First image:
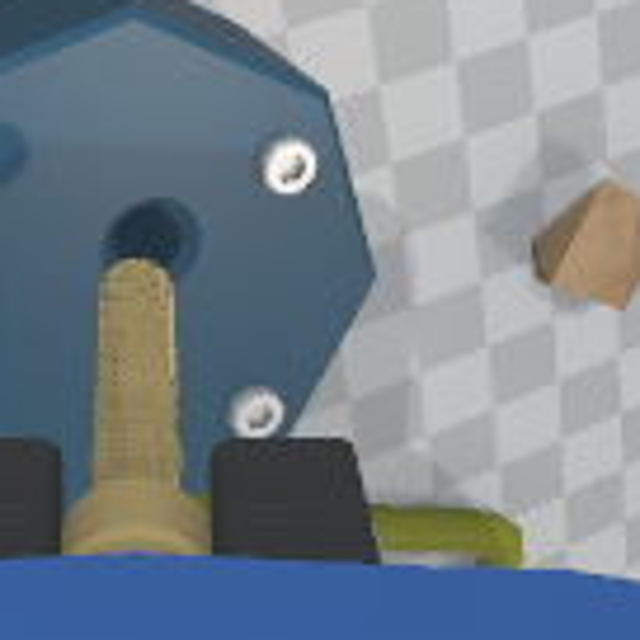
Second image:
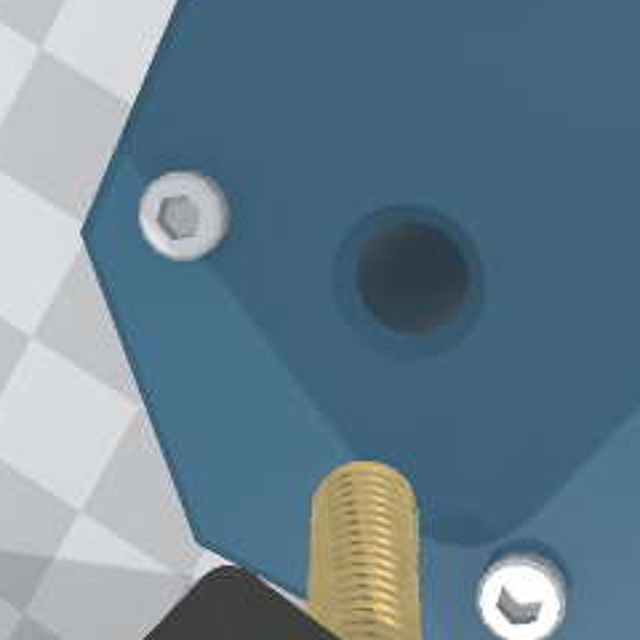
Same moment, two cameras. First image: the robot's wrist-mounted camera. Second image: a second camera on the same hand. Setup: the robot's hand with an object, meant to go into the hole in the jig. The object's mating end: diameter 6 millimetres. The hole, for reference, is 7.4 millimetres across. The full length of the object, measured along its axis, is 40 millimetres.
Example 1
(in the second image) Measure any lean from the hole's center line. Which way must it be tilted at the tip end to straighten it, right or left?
right
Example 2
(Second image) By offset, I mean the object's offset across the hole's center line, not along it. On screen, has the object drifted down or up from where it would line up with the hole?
Down
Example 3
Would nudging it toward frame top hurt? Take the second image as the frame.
No
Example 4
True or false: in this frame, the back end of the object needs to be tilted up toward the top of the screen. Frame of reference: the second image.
True
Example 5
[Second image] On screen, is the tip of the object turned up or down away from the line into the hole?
up
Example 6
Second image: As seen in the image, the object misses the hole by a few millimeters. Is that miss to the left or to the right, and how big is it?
To the right, 1.9 mm
